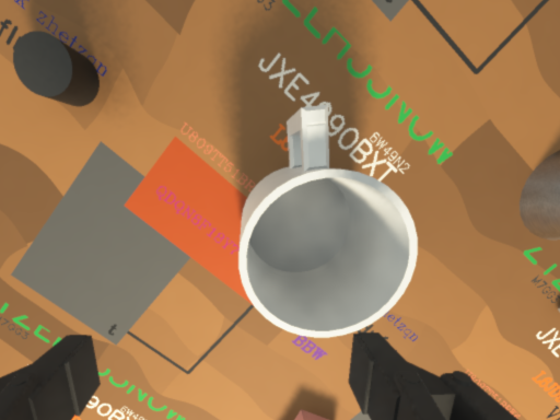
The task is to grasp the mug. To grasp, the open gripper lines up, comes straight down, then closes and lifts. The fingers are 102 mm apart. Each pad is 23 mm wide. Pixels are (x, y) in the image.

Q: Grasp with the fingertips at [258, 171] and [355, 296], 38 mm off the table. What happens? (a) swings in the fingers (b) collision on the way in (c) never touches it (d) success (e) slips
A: d
